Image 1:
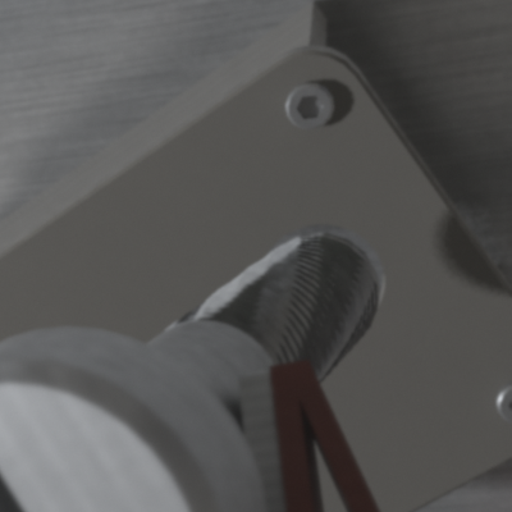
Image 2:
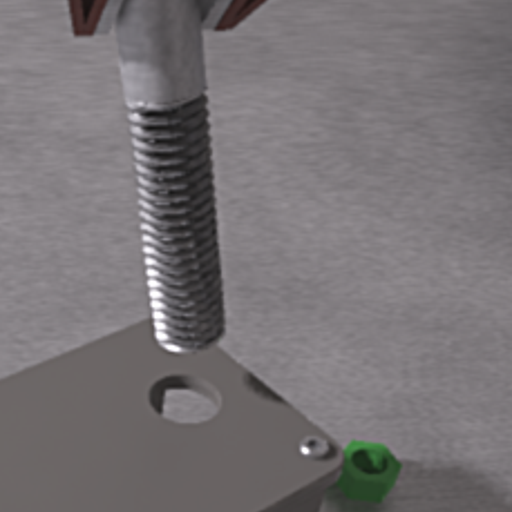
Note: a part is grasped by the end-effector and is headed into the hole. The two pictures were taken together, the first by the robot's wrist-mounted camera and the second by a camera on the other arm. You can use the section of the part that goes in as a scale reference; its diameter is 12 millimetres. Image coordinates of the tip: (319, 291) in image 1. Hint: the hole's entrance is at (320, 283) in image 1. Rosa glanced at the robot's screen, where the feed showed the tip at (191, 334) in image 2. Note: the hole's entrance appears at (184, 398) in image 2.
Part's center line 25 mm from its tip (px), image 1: (256, 348)
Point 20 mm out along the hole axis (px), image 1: (319, 345)
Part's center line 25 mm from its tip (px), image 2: (176, 194)
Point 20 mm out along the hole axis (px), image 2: (199, 304)
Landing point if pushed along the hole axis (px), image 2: (183, 387)
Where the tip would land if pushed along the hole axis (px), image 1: (320, 258)
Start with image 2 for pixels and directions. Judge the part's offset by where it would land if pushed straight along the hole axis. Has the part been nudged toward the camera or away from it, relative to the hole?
Away from it
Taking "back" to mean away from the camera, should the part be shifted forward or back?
forward
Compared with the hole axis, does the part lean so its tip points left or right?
Right
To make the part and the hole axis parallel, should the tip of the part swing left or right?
Left
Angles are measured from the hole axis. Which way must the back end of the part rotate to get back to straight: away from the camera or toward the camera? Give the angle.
Toward the camera, 4°
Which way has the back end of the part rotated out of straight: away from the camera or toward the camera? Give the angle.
Away from the camera, 4°
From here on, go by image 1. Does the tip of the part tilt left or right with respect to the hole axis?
Right
